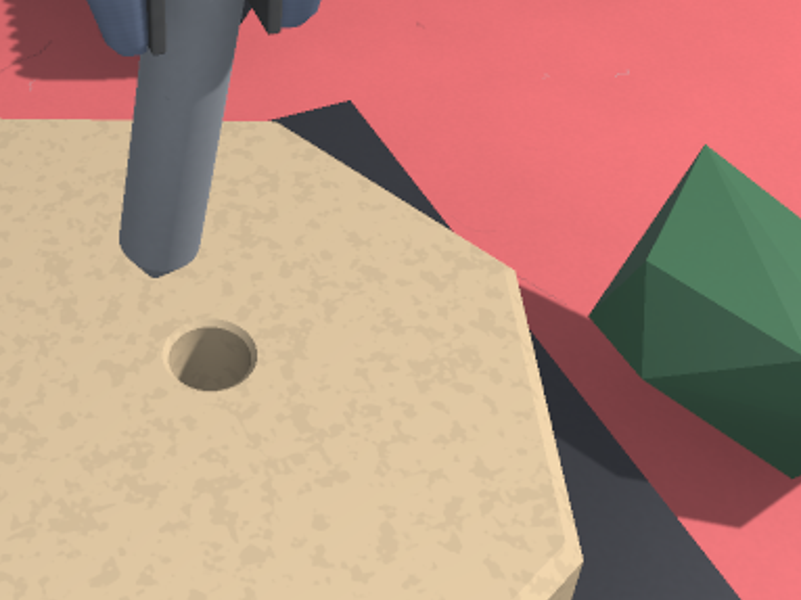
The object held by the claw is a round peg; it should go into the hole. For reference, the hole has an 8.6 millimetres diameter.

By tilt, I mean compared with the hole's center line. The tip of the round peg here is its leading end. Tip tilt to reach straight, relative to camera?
4° toward the camera.
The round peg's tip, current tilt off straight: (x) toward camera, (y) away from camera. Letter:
y
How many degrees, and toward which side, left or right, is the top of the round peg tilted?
7 degrees, right
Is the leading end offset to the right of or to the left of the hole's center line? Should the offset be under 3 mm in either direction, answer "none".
Left
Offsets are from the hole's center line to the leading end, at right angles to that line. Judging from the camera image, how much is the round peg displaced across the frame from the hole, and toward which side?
5 mm toward the left
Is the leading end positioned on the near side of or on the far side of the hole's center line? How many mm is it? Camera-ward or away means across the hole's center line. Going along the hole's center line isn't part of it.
Near side, 10 mm
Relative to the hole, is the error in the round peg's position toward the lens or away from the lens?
Toward the lens
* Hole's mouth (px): (209, 354)
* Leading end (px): (154, 271)
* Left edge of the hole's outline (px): (168, 355)
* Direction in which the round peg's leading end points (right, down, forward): [-0.12, 0.74, 0.66]
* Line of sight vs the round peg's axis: 41 degrees
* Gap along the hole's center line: 22 mm
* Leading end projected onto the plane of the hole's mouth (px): (160, 433)
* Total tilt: 8 degrees
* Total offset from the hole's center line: 11 mm
